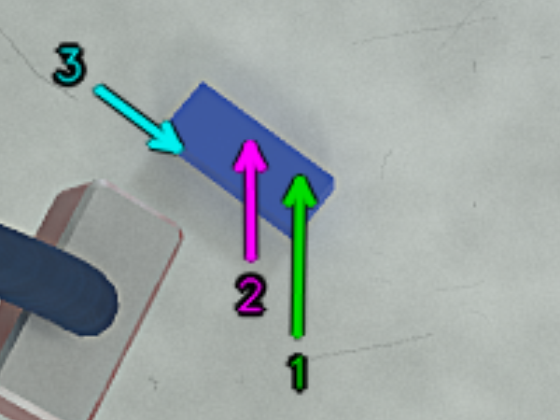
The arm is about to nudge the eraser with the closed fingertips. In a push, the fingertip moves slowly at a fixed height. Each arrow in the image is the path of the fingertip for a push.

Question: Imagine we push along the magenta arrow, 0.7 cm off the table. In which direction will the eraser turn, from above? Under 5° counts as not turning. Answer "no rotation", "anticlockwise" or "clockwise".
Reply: anticlockwise
